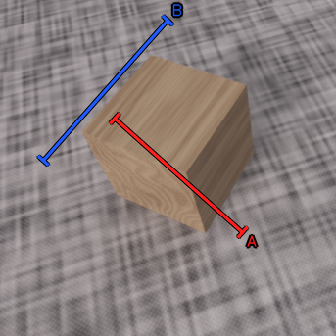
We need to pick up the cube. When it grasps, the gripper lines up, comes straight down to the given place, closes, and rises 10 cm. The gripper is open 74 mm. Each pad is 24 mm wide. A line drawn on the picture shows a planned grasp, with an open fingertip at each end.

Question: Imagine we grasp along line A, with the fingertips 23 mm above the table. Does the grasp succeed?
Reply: Yes.
